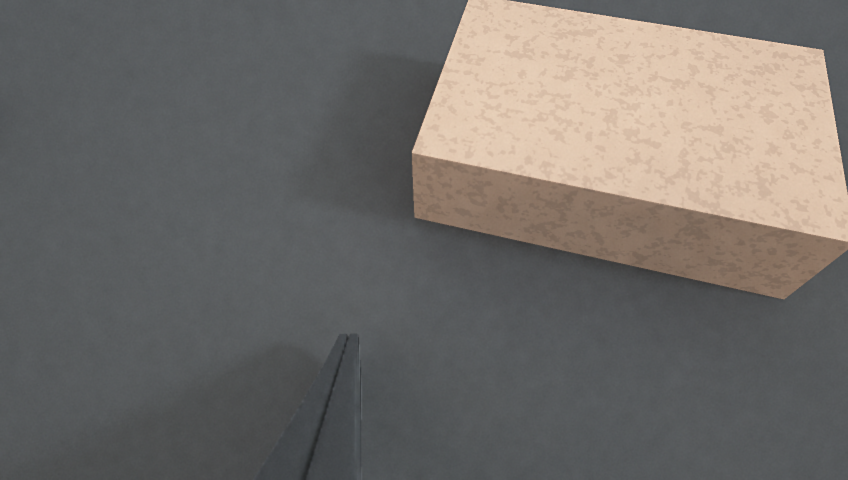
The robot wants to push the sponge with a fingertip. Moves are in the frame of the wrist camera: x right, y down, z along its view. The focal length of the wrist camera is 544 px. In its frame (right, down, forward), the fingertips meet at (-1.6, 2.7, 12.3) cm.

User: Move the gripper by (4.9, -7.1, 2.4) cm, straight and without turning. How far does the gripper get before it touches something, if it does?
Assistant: About 4.6 cm

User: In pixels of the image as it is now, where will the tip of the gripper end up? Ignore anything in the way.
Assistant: (544, 76)

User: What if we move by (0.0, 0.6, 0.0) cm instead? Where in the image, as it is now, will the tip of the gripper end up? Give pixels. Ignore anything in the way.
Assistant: (351, 385)

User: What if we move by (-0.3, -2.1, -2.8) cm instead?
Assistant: (315, 273)

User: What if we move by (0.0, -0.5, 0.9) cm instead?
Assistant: (356, 329)
